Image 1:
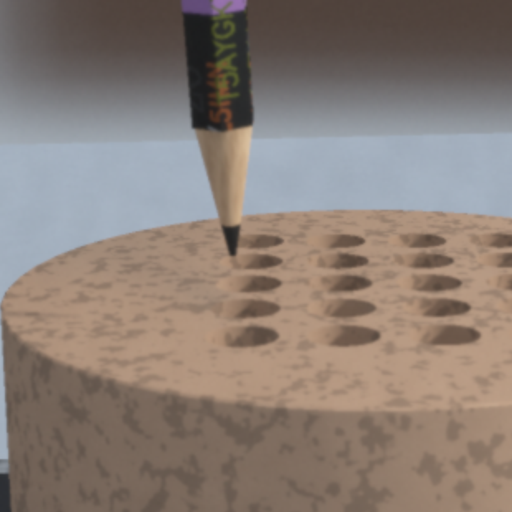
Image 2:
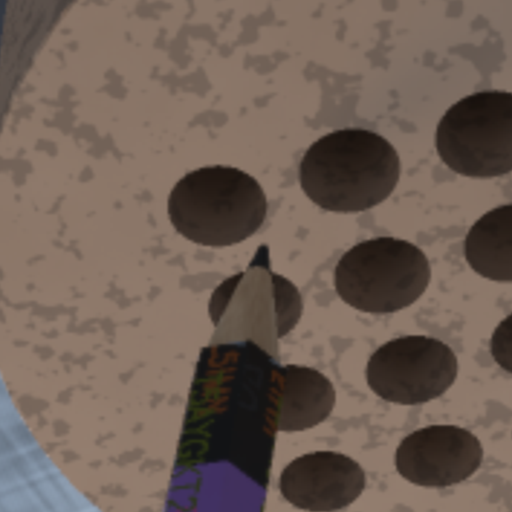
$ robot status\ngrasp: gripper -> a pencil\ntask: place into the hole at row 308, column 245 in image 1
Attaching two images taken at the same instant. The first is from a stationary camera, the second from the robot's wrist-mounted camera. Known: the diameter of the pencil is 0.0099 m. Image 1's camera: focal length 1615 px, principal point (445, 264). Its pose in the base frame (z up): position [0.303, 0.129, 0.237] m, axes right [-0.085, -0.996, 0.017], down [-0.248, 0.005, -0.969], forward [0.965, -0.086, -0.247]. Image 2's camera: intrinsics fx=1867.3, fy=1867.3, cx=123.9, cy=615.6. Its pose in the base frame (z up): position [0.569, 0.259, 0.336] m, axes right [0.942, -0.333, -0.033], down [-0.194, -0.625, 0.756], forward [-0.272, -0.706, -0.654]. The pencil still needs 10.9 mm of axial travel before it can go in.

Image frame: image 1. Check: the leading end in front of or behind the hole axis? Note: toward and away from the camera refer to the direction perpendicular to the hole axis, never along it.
In front
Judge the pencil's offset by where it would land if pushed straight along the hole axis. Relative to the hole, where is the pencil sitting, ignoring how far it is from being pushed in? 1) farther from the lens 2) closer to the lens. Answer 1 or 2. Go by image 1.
2
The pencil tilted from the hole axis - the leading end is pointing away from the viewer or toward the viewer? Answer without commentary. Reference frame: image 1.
Away
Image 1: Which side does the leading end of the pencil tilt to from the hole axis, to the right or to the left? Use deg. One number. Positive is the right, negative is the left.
+3
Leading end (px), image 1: (233, 255)
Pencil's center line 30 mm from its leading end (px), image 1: (218, 57)
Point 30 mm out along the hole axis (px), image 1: (242, 117)
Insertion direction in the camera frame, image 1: [-0.02, 0.97, 0.25]
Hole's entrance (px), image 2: (349, 171)
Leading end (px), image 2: (263, 247)
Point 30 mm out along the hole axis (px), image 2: (363, 357)
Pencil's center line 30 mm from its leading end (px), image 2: (225, 443)
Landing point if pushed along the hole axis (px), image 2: (262, 184)
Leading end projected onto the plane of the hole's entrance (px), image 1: (234, 325)
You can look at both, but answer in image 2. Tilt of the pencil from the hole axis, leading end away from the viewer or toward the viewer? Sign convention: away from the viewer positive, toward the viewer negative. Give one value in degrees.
+1
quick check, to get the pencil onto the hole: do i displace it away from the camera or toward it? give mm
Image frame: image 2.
toward the camera, 1 mm
